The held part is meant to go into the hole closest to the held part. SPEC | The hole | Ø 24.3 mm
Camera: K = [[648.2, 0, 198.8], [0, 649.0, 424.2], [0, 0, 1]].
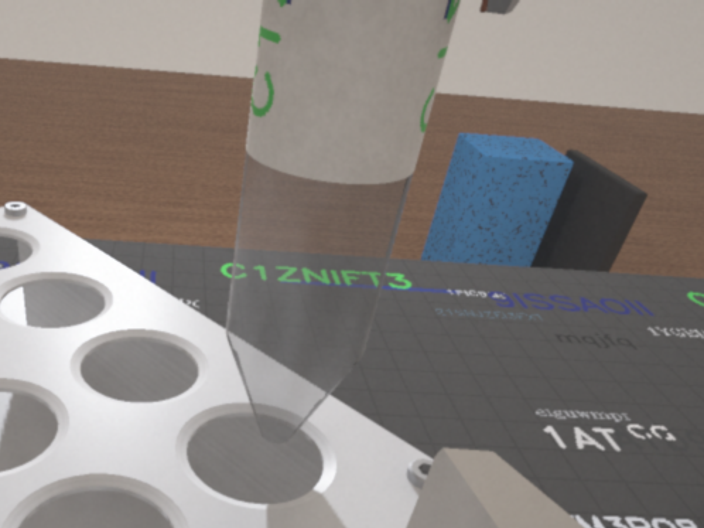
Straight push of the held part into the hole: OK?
Not yet. Shift the held part 0.3 cm left and 0.3 cm towards the camera. Then push it straight in.
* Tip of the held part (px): (276, 433)
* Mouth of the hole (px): (255, 450)
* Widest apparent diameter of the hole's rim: 139 px
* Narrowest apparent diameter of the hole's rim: 89 px
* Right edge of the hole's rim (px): (324, 463)
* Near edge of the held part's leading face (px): (274, 443)
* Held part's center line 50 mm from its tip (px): (333, 134)
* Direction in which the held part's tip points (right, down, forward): [-0.07, 0.78, 0.62]
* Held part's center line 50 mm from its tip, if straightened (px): (333, 134)
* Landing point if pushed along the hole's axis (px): (274, 441)
